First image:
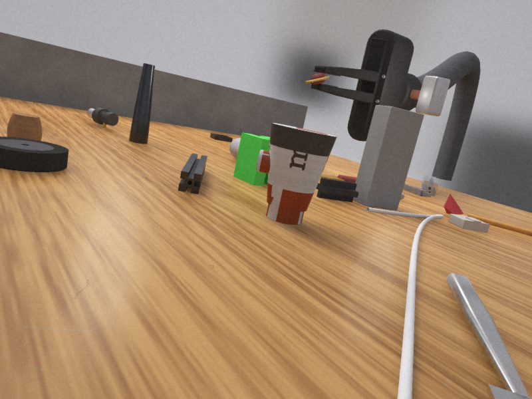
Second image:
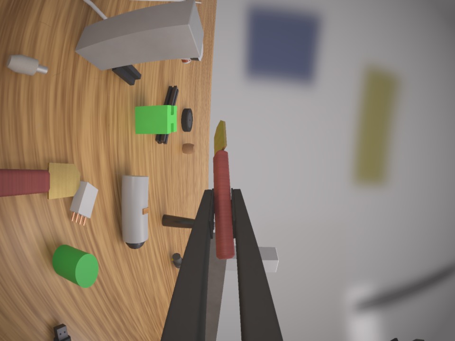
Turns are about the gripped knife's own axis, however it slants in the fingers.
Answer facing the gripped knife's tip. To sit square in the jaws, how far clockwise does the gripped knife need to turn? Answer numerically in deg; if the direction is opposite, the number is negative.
22
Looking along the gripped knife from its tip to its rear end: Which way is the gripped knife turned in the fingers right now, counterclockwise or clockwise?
counterclockwise
